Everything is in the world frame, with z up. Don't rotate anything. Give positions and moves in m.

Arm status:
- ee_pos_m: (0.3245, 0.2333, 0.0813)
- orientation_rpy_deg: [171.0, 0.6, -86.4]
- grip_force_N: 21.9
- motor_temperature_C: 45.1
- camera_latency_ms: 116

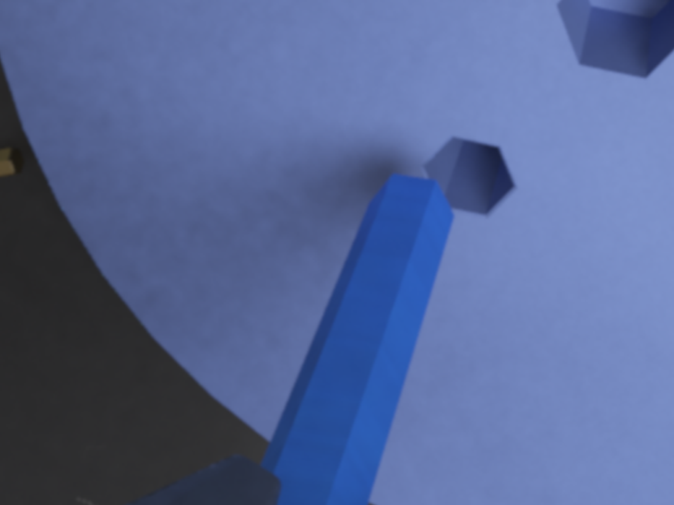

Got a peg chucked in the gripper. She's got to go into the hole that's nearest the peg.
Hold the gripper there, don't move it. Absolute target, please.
(0.3245, 0.2333, 0.0813)
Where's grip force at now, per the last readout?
21.9 N
